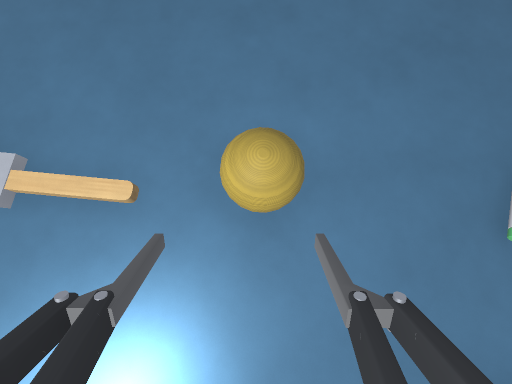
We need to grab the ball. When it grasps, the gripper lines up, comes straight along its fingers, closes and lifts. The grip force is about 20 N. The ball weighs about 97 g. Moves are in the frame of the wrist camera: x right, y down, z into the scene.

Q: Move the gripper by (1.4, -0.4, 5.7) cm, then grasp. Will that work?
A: No.

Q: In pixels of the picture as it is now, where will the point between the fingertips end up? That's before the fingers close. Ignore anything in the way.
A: (260, 221)

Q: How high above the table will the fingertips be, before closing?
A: 2.3 cm

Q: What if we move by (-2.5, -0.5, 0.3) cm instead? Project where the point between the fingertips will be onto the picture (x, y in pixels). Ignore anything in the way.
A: (197, 232)

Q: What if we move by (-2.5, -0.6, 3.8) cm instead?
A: (208, 223)

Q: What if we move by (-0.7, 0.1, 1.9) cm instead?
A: (230, 236)

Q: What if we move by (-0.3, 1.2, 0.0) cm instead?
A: (233, 261)

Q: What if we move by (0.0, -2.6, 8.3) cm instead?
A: (245, 194)

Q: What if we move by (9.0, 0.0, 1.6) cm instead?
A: (380, 235)

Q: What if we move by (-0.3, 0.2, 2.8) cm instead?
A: (237, 235)

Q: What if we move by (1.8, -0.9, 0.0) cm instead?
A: (270, 224)
